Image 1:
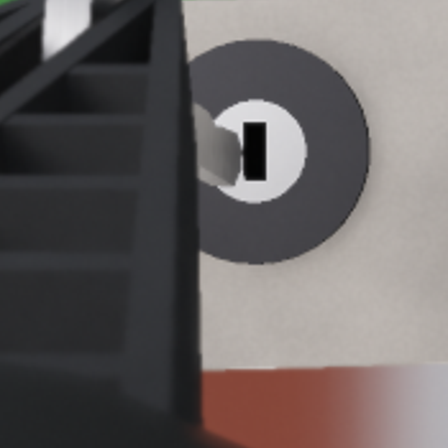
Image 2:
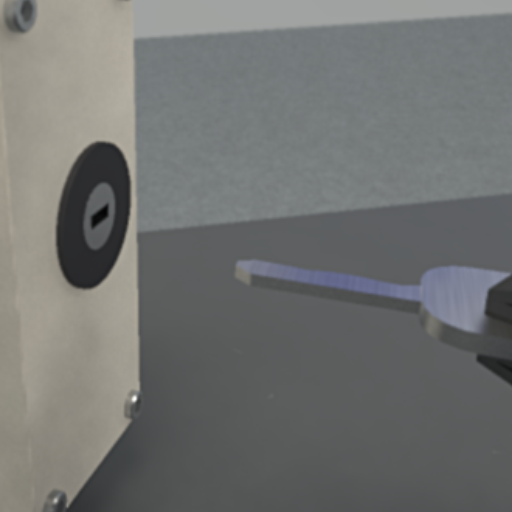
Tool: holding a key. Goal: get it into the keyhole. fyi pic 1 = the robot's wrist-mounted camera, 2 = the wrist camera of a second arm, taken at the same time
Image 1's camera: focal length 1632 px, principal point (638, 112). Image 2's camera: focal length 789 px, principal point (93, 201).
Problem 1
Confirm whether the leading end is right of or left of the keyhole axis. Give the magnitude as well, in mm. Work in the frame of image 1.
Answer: Right, 5 mm
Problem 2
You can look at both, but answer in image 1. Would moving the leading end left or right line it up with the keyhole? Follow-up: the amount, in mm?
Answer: Left, 5 mm
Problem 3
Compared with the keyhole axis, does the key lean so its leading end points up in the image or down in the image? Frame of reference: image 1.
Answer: Down
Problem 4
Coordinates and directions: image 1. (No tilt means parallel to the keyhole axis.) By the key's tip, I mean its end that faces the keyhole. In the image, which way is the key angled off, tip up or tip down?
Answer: Tip down
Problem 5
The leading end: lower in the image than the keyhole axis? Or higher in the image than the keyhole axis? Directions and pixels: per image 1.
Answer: Lower
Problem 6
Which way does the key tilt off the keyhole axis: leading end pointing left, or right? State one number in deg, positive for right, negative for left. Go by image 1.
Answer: -2
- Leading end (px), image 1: (231, 159)
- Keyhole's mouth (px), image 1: (254, 151)
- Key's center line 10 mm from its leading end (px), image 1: (208, 144)
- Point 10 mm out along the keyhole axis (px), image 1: (233, 148)
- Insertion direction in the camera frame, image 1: [0.02, 0.06, 1.00]
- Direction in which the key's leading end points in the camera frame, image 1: [-0.01, 0.18, 0.98]
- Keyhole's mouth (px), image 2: (99, 216)
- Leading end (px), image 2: (236, 268)
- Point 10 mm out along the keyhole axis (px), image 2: (148, 224)
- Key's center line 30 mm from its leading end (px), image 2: (421, 298)
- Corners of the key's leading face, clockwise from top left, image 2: (238, 260), (237, 272), (234, 277), (235, 265)
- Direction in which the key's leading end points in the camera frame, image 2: [-0.94, -0.13, 0.32]
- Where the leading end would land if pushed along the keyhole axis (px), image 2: (95, 242)
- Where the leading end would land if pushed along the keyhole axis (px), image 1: (292, 166)
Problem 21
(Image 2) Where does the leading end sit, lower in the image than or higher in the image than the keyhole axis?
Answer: Lower
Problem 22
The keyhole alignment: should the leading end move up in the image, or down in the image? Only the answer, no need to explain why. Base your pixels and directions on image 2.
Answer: Up
